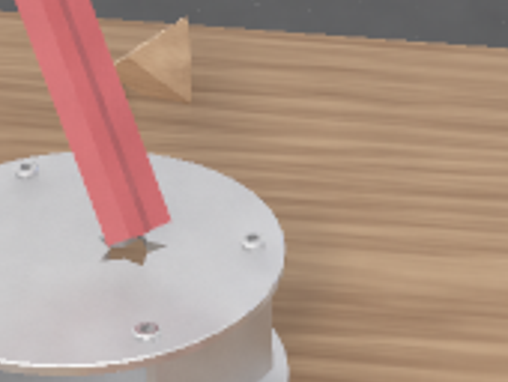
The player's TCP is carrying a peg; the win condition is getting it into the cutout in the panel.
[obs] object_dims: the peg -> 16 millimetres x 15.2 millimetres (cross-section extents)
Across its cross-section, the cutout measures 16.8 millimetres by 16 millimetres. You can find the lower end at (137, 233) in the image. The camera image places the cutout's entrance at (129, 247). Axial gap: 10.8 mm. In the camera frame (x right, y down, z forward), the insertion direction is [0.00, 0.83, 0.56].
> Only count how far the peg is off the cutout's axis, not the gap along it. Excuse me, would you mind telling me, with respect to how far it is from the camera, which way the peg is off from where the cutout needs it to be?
Too near the camera
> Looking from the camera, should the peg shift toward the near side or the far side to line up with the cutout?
Far side
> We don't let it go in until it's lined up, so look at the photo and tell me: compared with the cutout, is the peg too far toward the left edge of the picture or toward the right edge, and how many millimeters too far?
Toward the right edge, 2 mm
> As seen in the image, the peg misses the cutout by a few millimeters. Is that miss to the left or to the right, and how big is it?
To the right, 2 mm
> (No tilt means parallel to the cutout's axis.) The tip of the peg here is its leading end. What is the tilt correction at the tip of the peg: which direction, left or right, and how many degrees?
Left, 17°
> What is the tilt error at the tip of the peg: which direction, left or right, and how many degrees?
Right, 17°
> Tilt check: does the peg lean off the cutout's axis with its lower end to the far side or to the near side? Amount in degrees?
near side, 26°
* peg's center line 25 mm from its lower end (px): (98, 130)
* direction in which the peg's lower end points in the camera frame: [0.33, 0.93, 0.17]
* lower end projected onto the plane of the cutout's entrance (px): (139, 273)
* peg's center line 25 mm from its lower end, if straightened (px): (131, 138)
